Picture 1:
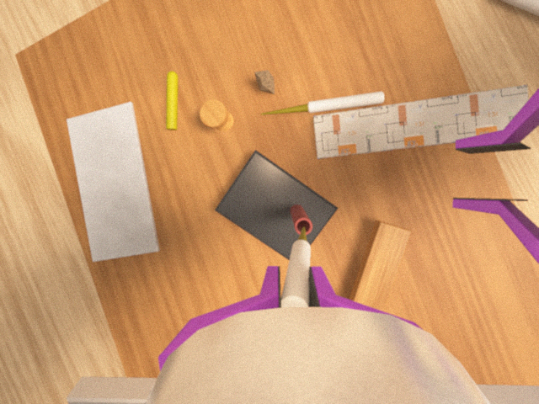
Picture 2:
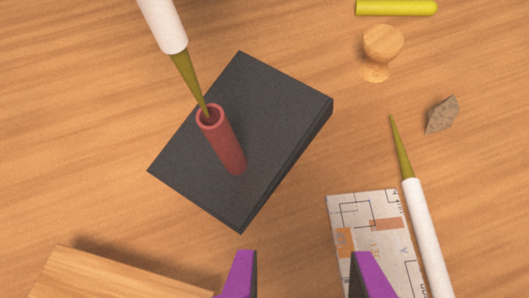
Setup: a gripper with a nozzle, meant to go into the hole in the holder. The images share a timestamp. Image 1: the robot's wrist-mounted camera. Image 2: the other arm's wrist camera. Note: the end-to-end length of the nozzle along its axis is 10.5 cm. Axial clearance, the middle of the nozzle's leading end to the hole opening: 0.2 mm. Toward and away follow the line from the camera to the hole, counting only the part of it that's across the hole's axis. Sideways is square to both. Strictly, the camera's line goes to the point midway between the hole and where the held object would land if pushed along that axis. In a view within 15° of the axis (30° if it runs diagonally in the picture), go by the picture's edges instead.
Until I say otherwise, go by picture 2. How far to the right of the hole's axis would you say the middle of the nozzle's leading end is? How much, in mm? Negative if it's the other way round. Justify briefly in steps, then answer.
Tip at (207, 116), hole at (209, 116)
Gap along the axis ≈ 0.2 mm
Pushed straight in, it lands at (208, 116)
Its miss has a component of 1.7 px to the left
Scale that way ≈ 2.44 px/mm
Offset = 1.7 / 2.44 = 0.7 mm
Answer: -0.7
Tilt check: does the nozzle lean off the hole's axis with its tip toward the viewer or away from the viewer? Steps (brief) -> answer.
If it were straight, the nozzle would be seen about 30° from end-on
It's seen about 37° from end-on
Its back end leans 37 - 30 = 7° away from the viewer, so its tip points toward the viewer
Answer: Toward
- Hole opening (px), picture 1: (303, 226)
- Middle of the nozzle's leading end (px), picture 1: (303, 227)
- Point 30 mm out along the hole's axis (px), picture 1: (308, 238)
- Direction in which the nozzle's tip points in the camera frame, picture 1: [0.15, -0.16, 0.98]
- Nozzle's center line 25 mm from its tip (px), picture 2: (190, 78)
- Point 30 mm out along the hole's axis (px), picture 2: (189, 78)
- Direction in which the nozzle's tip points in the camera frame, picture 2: [0.14, 0.48, 0.86]
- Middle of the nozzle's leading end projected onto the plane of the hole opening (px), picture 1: (303, 227)
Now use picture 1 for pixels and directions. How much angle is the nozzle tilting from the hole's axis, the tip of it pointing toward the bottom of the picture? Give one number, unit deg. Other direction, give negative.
-1
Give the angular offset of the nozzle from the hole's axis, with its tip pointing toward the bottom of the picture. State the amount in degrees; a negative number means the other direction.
-1
